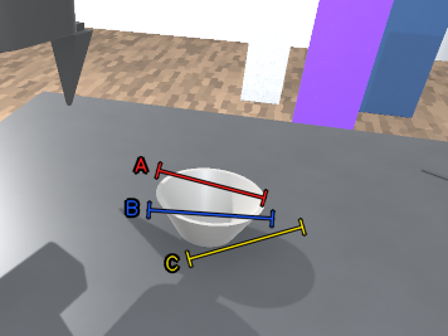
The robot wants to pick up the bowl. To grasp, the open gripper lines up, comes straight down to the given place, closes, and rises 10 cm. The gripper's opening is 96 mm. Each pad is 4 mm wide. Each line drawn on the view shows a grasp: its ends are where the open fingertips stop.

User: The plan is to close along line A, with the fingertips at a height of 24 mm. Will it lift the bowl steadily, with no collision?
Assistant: No.
